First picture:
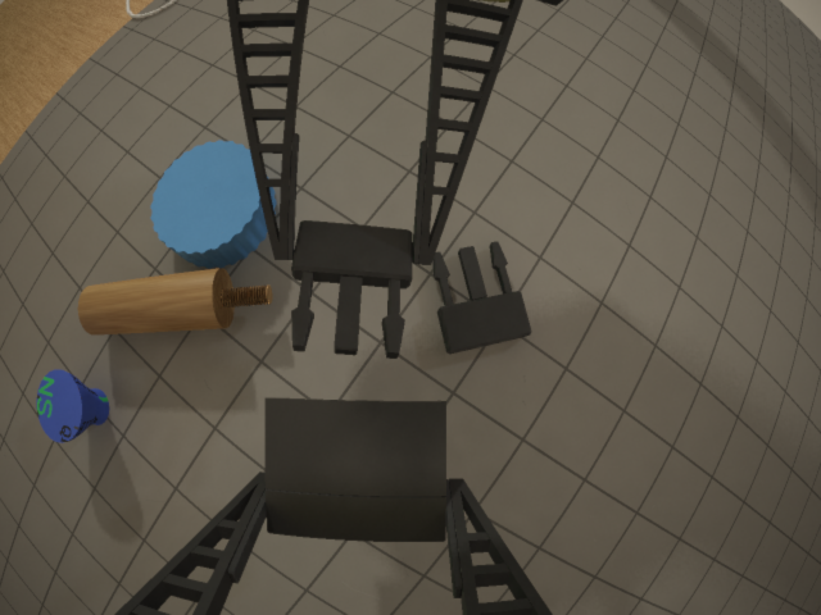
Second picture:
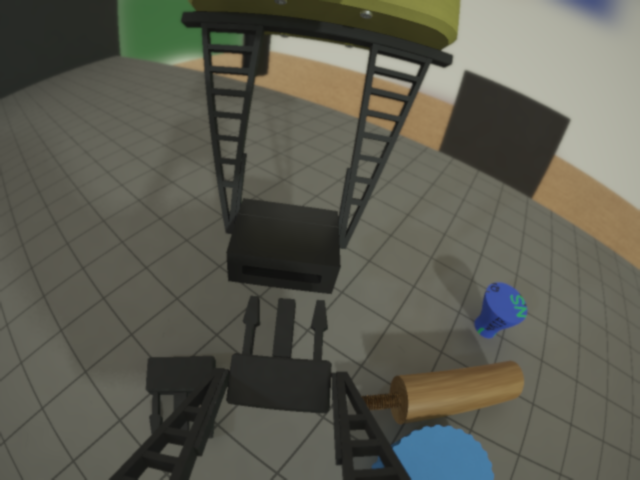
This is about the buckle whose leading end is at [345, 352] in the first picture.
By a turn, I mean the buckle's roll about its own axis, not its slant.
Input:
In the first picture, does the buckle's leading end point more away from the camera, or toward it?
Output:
Toward

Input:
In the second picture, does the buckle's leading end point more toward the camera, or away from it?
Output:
Away
